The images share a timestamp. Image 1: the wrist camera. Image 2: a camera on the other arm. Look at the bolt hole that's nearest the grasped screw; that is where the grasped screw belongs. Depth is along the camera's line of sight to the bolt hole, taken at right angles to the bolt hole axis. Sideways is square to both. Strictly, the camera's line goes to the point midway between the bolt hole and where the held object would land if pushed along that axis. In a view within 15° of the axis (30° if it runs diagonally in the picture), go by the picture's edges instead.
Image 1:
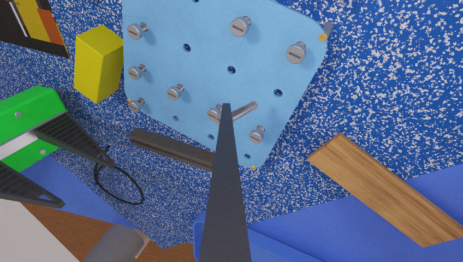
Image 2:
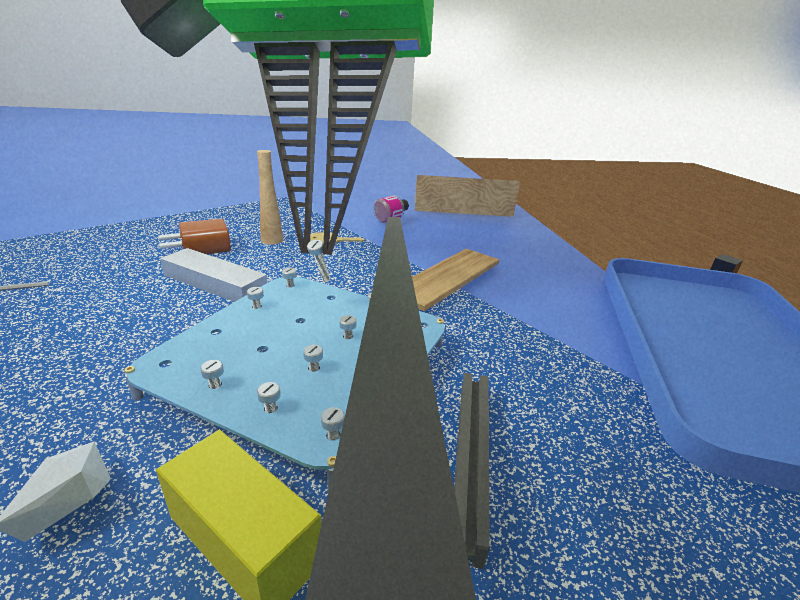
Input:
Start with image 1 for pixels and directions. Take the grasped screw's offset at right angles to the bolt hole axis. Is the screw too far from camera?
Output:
Yes

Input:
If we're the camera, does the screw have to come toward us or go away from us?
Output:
toward us

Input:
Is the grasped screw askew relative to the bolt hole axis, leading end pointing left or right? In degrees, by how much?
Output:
20.0° right

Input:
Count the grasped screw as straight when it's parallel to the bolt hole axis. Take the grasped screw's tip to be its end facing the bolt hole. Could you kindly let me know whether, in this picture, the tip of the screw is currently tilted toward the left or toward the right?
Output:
The tip is tilted toward the right.
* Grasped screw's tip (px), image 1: [254, 105]
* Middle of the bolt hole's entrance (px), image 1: [277, 93]
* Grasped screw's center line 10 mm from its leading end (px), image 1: [243, 110]
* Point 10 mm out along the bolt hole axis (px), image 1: [272, 101]
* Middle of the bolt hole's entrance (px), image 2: [331, 297]
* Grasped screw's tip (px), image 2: [326, 279]
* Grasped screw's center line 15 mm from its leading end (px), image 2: [320, 261]
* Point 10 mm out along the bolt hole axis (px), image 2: [330, 283]
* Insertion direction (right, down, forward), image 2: [-0.06, 0.87, 0.48]
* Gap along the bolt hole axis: 17 mm
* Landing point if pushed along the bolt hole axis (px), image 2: [327, 304]
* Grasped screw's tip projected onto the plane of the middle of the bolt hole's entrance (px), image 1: [264, 90]
